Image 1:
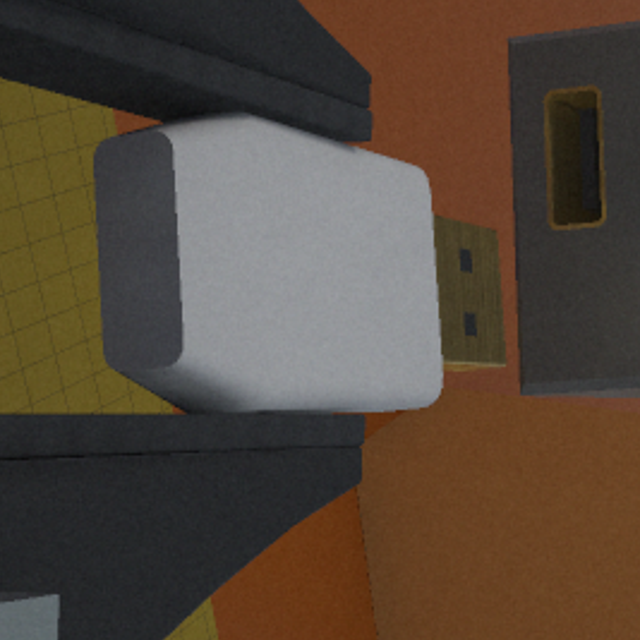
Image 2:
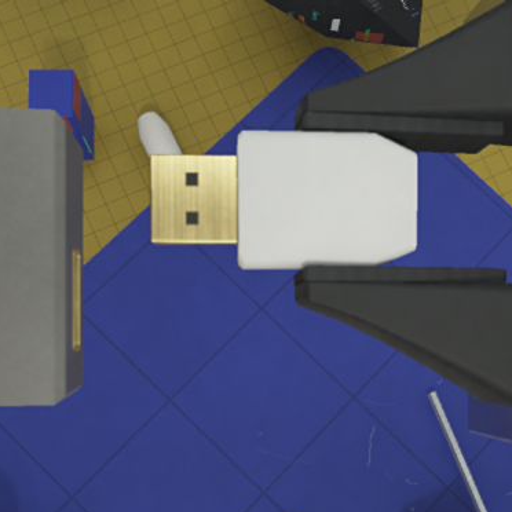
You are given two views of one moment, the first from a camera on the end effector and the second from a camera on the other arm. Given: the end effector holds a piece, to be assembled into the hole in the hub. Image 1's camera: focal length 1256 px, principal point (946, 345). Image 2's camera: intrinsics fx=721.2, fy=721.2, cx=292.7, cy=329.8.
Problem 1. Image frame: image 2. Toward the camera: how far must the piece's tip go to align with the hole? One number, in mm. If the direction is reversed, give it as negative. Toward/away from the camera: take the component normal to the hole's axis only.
5.8
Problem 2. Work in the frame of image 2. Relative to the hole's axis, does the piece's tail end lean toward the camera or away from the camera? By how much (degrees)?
toward, 2°
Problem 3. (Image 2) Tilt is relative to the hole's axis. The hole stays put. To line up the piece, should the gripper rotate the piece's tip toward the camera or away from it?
Rotate the tip 2° toward the camera.
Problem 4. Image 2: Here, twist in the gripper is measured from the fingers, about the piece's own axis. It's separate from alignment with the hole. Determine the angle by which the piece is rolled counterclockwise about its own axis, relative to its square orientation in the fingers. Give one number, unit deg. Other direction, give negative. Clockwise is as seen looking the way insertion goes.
5
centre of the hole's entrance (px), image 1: (574, 157)
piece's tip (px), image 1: (479, 300)
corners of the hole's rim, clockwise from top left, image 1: (547, 95), (596, 89), (602, 221), (552, 226)
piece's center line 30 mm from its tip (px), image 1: (227, 264)
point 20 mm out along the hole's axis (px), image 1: (448, 108)
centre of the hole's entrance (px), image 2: (76, 299)
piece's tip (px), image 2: (151, 200)
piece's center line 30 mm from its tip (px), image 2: (363, 202)
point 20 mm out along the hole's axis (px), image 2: (228, 300)
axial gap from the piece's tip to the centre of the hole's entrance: 9.4 mm
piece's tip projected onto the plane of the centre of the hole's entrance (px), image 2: (81, 198)
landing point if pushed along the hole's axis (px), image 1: (536, 309)
